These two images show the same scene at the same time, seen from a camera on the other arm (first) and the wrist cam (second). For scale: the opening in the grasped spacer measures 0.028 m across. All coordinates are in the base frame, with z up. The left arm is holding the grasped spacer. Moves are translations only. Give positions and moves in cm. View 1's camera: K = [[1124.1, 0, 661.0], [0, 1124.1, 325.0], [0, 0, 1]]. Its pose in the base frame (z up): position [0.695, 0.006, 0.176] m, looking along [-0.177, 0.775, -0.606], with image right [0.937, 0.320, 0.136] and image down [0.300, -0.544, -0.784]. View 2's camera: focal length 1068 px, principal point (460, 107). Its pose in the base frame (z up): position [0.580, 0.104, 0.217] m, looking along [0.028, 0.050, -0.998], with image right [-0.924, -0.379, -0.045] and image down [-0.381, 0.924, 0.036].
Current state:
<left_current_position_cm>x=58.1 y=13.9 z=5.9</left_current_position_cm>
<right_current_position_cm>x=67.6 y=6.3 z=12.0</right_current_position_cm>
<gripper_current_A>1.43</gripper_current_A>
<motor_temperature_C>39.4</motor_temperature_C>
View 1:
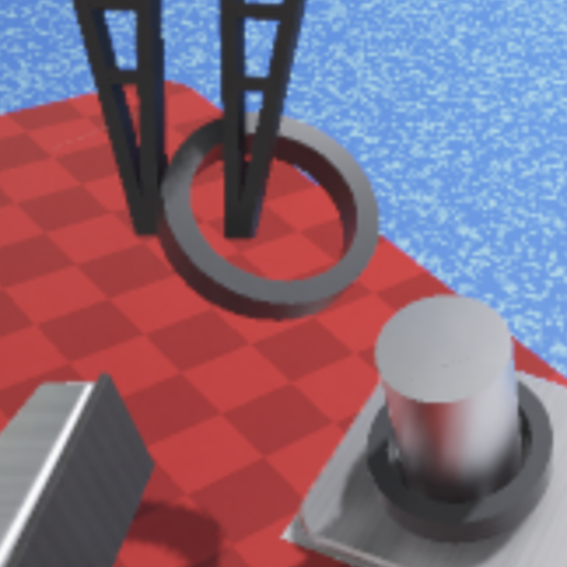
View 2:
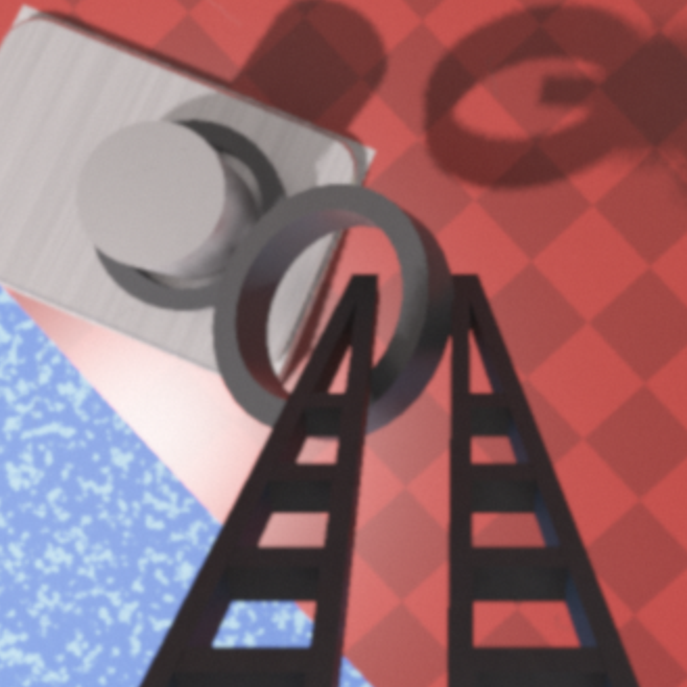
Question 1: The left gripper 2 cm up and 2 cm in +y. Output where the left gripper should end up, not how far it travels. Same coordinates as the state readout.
x=58.1 y=15.9 z=7.9
